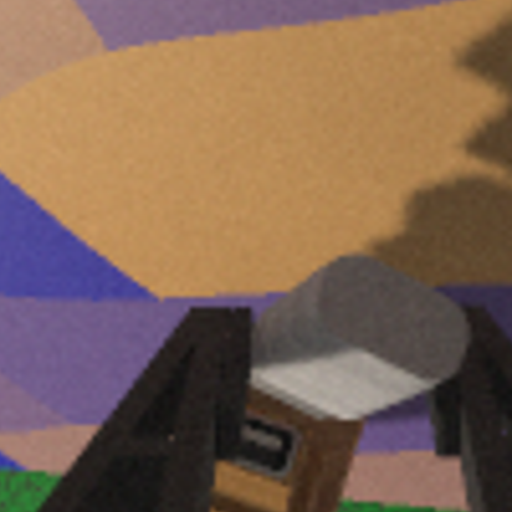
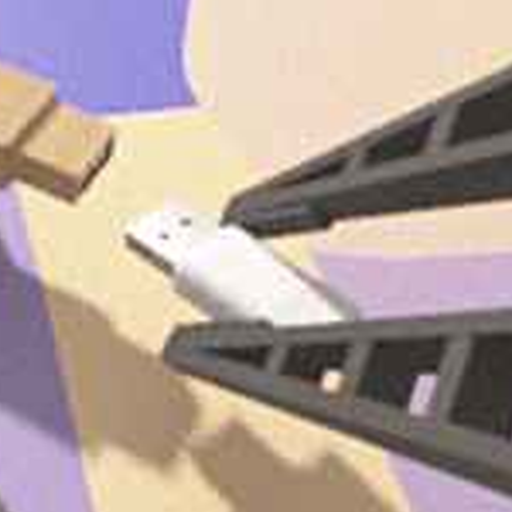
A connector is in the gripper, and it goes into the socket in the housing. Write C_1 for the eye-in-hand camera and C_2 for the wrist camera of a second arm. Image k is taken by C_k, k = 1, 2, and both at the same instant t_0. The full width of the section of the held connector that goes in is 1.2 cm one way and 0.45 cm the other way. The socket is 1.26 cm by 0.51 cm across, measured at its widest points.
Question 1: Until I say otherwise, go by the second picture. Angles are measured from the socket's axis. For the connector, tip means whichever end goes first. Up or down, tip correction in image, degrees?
Down 9°
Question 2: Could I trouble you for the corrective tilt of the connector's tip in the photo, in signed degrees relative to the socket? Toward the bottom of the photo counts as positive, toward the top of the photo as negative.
+9°
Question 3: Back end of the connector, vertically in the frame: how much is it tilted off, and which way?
9°, down
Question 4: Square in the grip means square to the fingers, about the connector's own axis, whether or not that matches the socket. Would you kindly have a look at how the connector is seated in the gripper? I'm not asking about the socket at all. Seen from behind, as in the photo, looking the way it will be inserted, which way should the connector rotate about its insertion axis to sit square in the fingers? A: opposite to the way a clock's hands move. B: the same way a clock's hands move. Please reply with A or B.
A
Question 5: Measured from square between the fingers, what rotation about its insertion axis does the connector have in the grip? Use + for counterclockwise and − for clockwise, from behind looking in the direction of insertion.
-23°
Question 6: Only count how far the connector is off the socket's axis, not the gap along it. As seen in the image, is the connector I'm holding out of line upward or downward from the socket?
downward
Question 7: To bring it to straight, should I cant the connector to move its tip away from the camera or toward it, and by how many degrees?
Tip toward the camera, 17°
